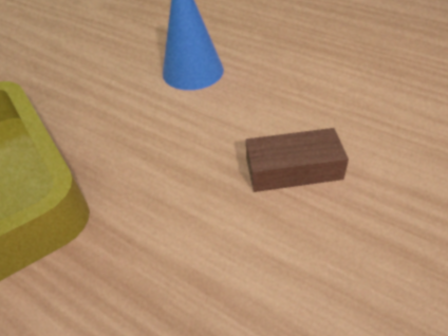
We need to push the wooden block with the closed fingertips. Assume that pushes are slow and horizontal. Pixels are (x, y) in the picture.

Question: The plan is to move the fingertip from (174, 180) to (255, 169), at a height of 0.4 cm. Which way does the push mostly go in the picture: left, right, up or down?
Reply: right

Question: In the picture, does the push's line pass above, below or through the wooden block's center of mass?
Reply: Through it

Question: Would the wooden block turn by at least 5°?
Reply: No
